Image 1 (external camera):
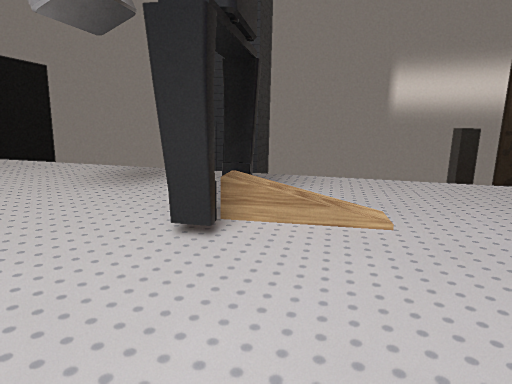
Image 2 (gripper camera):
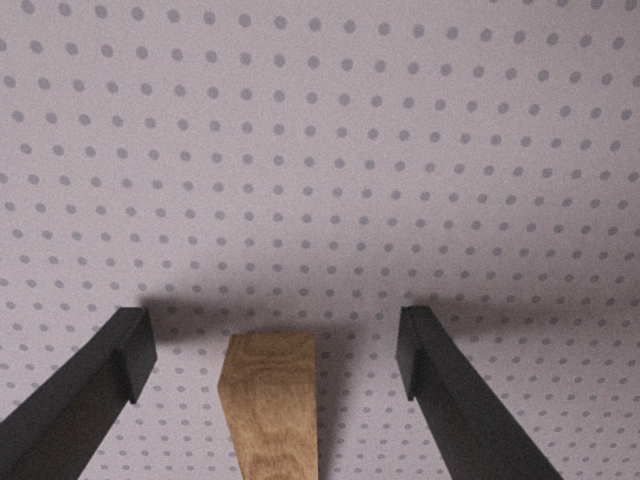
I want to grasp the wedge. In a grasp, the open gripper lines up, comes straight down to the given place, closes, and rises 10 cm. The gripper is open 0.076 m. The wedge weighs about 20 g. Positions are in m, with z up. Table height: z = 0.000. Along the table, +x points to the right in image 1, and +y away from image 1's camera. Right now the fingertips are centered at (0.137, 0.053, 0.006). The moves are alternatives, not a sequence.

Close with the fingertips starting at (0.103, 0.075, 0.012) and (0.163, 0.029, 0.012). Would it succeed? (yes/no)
no

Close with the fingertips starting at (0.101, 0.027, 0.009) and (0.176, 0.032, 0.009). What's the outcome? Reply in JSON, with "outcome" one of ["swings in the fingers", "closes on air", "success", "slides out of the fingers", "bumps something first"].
{"outcome": "bumps something first"}

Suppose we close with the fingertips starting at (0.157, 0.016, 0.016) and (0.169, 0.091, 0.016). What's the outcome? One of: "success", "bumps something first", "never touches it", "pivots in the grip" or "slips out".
success

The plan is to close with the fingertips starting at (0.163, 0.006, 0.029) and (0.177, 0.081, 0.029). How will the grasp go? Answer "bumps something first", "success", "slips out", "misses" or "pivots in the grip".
misses

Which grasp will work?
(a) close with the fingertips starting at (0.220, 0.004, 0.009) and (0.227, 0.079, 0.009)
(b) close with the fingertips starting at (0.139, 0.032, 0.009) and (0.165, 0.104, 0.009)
(b)

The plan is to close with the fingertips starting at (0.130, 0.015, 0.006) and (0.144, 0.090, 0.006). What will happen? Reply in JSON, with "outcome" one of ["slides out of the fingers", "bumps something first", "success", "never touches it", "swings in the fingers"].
{"outcome": "success"}

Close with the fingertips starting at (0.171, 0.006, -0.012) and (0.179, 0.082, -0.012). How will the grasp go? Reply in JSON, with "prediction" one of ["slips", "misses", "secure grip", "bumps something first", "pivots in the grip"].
{"prediction": "bumps something first"}

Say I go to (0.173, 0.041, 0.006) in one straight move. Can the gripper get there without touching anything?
Yes.

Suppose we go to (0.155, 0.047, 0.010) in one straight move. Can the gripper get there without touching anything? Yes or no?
Yes
